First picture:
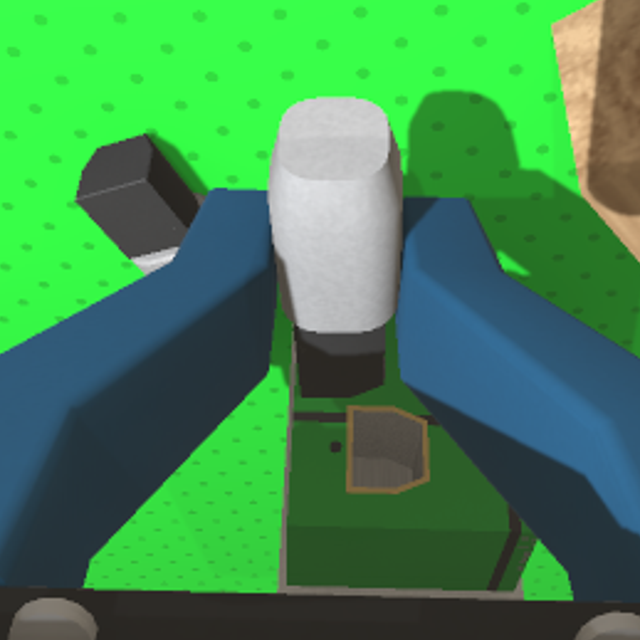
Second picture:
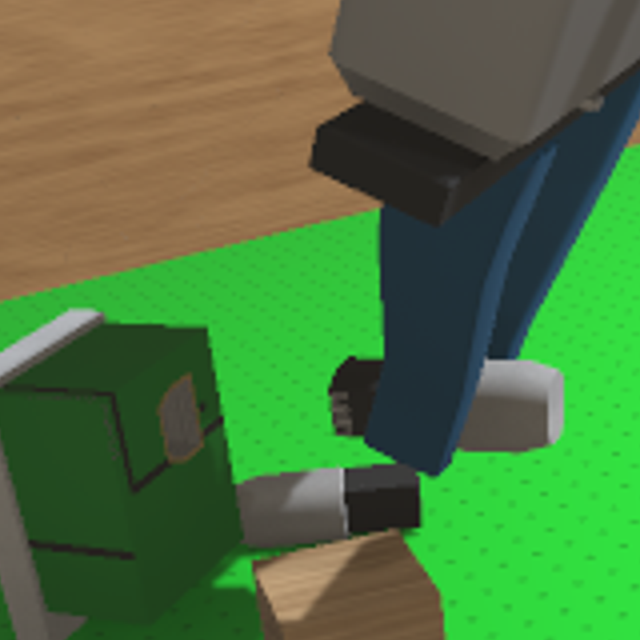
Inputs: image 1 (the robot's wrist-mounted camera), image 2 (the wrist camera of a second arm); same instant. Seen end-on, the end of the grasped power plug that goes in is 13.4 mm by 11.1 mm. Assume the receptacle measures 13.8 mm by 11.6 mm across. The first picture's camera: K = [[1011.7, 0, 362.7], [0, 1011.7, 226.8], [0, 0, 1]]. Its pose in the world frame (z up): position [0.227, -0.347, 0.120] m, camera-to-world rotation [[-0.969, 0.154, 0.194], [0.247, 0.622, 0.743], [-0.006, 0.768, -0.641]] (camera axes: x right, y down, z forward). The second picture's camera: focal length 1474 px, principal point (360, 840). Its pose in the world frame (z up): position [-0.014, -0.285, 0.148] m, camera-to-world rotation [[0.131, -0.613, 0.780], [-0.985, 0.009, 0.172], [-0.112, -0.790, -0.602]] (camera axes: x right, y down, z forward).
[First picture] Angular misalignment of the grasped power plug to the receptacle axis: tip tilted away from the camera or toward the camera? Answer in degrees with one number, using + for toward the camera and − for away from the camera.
-1

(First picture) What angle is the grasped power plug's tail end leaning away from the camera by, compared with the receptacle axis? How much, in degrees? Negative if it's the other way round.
-1
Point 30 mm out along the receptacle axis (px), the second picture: (314, 432)
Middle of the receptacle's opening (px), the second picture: (180, 422)
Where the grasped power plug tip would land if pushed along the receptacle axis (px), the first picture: (335, 463)
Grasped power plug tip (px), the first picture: (343, 356)
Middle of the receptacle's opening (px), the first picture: (387, 448)

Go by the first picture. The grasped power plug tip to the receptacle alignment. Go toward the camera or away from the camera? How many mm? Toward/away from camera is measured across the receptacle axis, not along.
Away, 3.7 mm

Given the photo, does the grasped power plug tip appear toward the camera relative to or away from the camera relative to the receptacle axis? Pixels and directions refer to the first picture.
Toward
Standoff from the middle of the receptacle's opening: 32.1 mm

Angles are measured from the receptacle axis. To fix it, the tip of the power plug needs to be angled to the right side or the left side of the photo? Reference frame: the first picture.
It needs to be angled to the left side.
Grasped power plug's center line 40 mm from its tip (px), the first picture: (334, 154)
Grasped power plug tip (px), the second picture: (341, 401)
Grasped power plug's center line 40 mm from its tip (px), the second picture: (542, 407)
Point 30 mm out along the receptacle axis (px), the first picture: (403, 348)

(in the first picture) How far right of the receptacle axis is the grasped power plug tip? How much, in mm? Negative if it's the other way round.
-8.1

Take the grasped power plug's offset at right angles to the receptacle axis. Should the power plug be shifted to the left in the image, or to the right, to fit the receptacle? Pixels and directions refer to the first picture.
It should be shifted to the right.
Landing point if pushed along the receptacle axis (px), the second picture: (198, 392)

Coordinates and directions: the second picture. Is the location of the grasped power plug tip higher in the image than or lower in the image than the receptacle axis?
Higher
